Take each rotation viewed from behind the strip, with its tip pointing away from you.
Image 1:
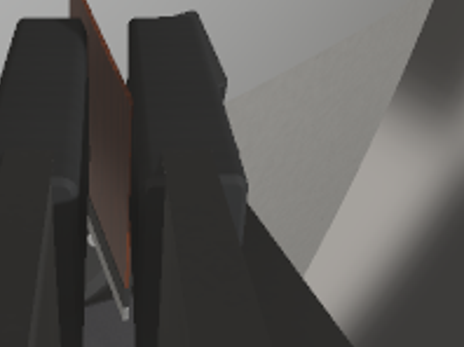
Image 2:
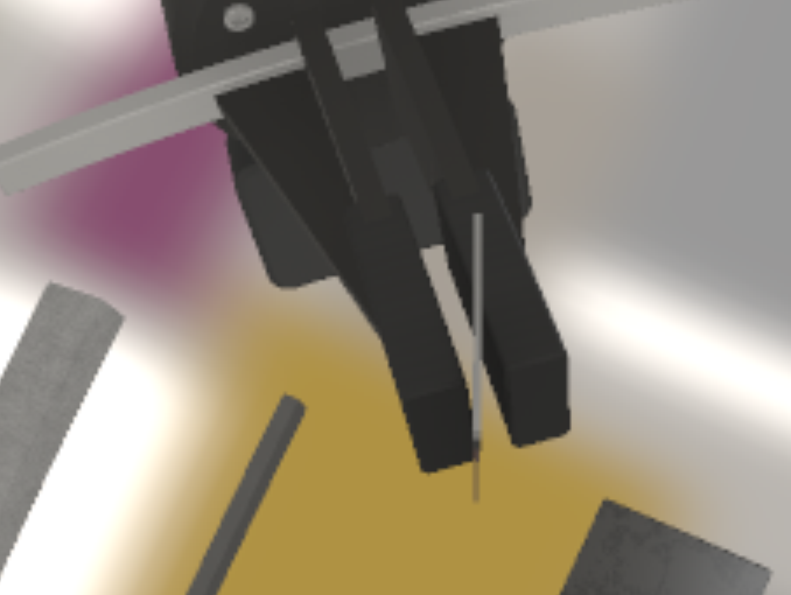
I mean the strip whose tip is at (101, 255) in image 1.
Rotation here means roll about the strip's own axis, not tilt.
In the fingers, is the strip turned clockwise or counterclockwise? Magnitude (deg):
17° counterclockwise
